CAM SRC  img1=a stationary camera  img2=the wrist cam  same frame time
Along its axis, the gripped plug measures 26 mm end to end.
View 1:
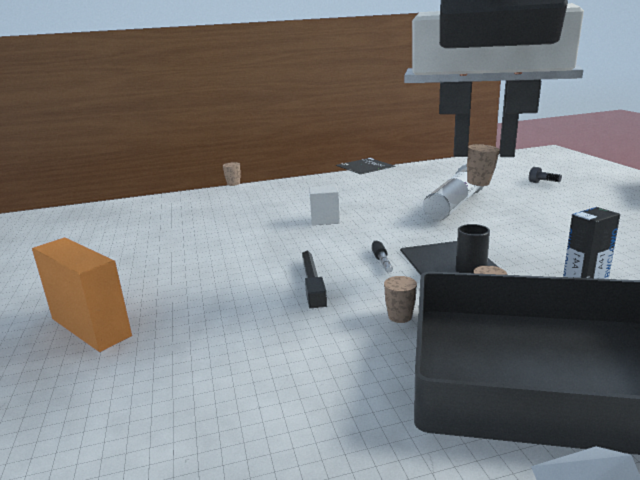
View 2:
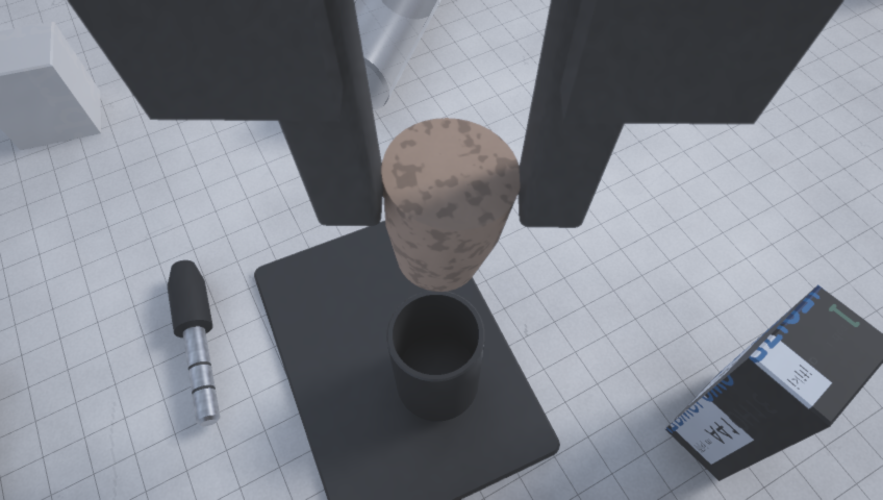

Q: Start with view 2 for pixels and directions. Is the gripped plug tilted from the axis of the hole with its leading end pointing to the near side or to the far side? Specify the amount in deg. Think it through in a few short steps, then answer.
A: Leading end at [438, 254]
20 mm back along its center line: [448, 194]
If it were straight, that would be at [436, 193]
The difference has a component of 0.8 px to the near side
At about 4.91 px/mm, that's 0.8 / 4.91 = 0.2 mm
Its top leans asin(0.2 / 20) = 1° that way, so its leading end points to the far side
Final answer: 1° to the far side
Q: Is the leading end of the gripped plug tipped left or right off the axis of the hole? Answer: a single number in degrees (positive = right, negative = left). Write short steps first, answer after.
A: Leading end at [438, 254]
20 mm back along its center line: [448, 194]
If it were straight, that would be at [436, 193]
The difference has a component of 11.1 px right
At about 6.02 px/mm, that's 11.1 / 6.02 = 1.8 mm
Its top leans asin(1.8 / 20) = 5° that way, so its leading end points left
Final answer: -5
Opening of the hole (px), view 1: [473, 229]
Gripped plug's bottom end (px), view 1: [478, 182]
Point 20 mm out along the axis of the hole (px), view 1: [475, 204]
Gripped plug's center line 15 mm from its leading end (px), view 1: [481, 163]
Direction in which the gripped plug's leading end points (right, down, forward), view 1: [-0.04, 0.91, 0.41]
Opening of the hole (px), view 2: [435, 333]
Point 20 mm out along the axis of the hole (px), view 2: [434, 297]
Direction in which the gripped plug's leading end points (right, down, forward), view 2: [-0.09, 0.50, 0.86]
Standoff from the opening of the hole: 37.1 mm
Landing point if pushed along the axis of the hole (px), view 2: [440, 330]
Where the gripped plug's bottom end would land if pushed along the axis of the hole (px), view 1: [475, 229]
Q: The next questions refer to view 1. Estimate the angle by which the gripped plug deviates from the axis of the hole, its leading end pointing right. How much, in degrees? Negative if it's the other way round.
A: -5
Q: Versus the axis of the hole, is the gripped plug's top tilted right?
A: Yes
